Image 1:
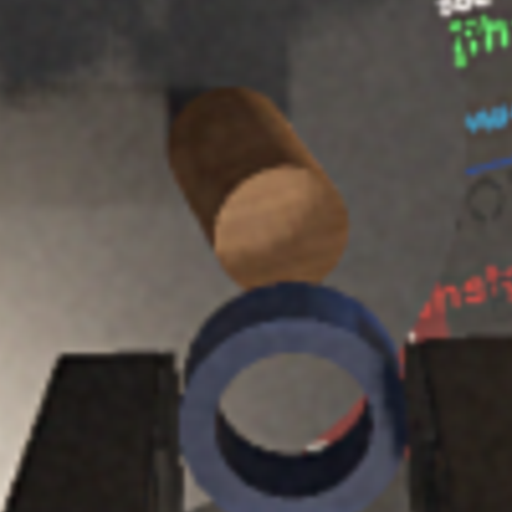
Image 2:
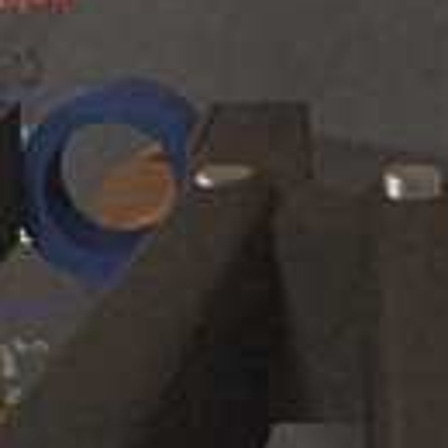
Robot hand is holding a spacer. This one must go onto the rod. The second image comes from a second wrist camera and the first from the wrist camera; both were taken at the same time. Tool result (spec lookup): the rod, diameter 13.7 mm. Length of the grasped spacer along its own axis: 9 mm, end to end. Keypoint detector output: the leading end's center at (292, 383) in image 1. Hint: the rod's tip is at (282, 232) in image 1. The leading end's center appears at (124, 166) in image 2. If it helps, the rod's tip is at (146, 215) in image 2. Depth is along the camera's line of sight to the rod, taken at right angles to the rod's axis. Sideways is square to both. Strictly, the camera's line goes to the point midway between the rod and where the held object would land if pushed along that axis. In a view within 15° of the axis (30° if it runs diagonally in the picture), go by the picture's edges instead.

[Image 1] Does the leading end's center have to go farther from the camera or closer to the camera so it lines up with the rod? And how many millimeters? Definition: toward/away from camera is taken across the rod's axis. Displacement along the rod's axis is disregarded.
7.2 mm closer

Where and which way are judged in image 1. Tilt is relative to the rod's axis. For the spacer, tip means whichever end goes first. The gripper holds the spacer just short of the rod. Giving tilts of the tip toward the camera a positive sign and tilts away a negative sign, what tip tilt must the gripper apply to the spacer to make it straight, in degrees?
+7°

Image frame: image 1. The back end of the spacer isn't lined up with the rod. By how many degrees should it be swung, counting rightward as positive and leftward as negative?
+11°

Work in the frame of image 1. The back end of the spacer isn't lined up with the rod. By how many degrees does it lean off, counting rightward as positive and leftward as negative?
-11°
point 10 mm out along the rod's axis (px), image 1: (307, 271)
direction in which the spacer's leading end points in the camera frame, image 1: [-0.02, -0.24, 0.97]
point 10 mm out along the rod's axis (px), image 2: (114, 238)
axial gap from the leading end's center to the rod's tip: 13.6 mm
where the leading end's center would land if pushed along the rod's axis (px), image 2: (168, 140)
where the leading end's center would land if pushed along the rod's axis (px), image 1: (259, 323)
